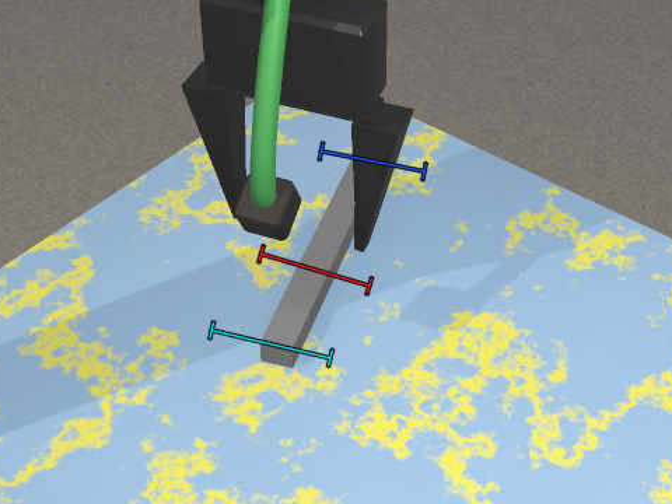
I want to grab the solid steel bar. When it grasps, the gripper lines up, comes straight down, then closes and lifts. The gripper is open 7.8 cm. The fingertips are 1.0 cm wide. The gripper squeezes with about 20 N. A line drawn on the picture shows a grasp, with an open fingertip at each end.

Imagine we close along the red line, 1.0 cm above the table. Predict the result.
It's held firmly, and lifts cleanly.
